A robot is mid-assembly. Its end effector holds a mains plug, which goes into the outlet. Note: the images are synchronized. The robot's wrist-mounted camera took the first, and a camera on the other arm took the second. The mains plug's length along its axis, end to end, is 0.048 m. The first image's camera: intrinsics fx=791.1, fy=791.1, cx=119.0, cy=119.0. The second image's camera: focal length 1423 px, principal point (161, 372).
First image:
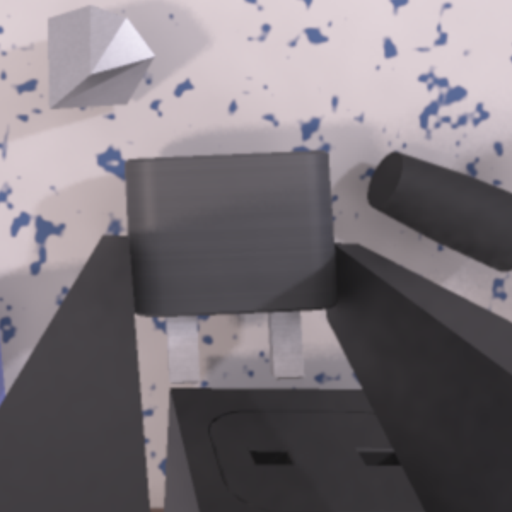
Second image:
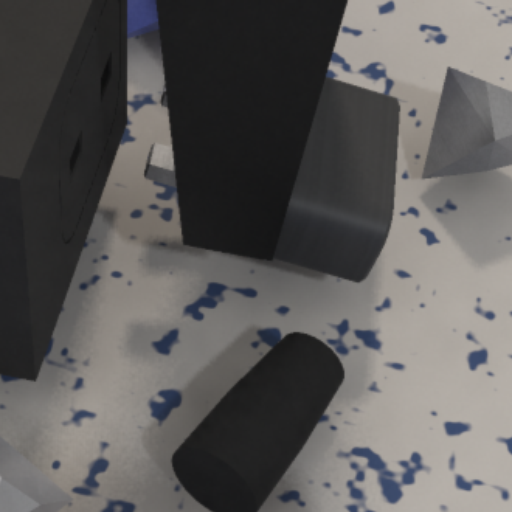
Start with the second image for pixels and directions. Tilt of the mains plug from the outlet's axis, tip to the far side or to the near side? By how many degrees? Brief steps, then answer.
If it were straight, the mains plug would be seen about 81° from end-on
It's seen about 93° from end-on
Its back end leans 93 - 81 = 12° to the far side, so its tip points to the near side
=> 12° to the near side

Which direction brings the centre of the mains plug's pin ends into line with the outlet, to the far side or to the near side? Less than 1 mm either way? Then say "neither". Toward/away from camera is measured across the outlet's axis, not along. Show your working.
The second image: tip at (155, 123), outlet at (91, 115)
The first image: tip at (235, 379), outlet at (326, 456)
Let g be the gap along the axis, d the offset away from the second image's camera, and s the offset downward in the second image
s ≈ -0.7 mm
In the second image it looks 13.0 mm out along the axis: 0.98 g + 0.2 d = 13.0
In the first image it looks -19.7 mm across the axis (right is positive): -0.91 d + 0.41 s = -19.7
Solving: g = 8.9 mm, d = 21.3 mm
=> Near side

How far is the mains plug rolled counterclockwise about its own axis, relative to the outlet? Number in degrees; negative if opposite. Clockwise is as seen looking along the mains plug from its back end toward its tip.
-3
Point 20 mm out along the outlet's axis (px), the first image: (334, 361)
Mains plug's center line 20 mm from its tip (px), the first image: (230, 284)
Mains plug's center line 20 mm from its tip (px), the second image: (250, 151)
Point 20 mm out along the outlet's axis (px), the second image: (196, 134)
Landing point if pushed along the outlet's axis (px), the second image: (112, 115)
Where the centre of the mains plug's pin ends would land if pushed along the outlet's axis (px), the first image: (233, 418)
